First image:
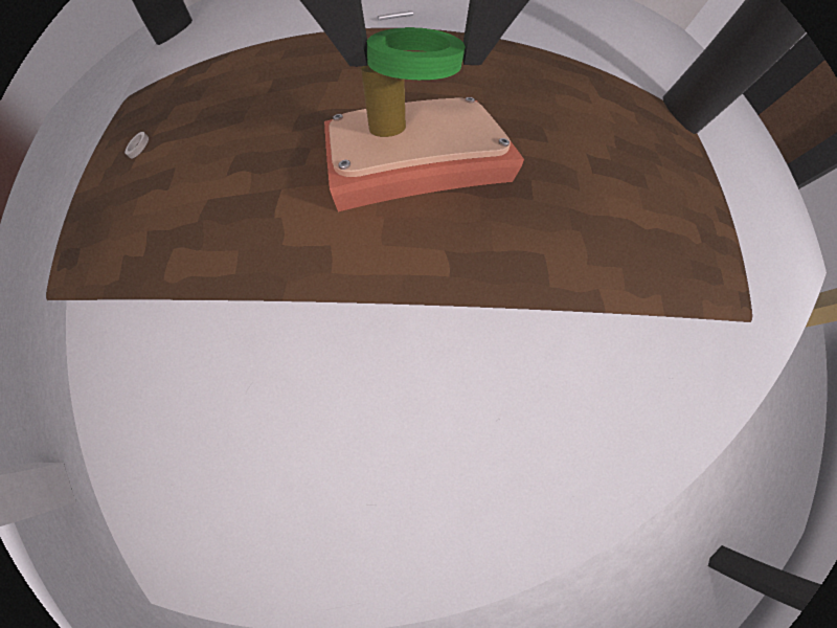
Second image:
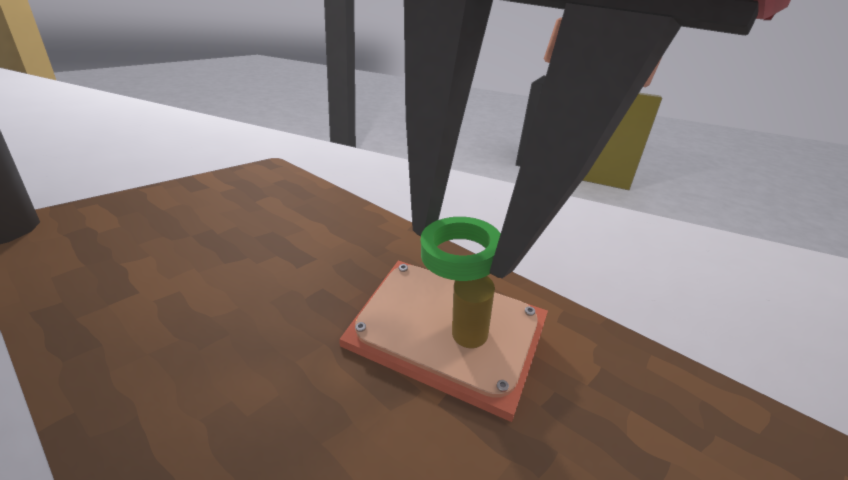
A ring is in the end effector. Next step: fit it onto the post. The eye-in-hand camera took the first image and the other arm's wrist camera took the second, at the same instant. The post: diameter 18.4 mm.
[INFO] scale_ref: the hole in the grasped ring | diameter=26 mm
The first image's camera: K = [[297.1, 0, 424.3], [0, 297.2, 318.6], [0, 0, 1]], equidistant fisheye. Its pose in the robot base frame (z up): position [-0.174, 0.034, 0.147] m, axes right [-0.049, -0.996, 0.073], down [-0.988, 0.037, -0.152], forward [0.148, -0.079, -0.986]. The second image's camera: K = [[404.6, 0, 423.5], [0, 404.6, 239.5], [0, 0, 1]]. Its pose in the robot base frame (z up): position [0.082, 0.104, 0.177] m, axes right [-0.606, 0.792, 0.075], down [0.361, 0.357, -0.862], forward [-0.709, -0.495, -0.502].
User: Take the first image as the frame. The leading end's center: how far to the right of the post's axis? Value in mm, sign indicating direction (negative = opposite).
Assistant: 13.3
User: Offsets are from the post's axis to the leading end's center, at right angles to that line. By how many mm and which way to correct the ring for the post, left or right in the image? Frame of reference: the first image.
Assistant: 13.3 mm left
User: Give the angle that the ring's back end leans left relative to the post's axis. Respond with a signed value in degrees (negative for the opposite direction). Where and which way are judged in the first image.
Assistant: -4
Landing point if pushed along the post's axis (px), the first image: (414, 70)
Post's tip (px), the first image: (382, 65)
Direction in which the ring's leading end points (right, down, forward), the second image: [0.02, 0.82, 0.58]
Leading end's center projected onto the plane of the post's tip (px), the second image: (460, 262)
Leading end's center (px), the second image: (460, 255)
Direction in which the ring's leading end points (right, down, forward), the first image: [-0.09, 0.28, 0.96]
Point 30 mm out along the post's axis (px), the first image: (378, 4)
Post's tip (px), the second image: (474, 286)
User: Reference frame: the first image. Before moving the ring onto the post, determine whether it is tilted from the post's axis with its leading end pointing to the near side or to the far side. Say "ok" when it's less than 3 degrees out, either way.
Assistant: Far side
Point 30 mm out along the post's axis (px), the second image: (478, 236)
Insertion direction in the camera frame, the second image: [0.02, 0.74, 0.67]
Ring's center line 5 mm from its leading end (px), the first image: (415, 50)
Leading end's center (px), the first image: (414, 61)
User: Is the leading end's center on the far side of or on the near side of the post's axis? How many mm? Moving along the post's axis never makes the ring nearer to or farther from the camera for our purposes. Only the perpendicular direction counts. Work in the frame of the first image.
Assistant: Near side, 9.4 mm
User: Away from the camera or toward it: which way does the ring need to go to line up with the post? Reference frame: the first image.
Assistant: away
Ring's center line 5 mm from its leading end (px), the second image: (461, 246)
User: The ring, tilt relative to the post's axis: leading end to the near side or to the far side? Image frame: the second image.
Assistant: Near side
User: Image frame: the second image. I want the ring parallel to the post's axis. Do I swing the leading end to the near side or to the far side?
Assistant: Far side
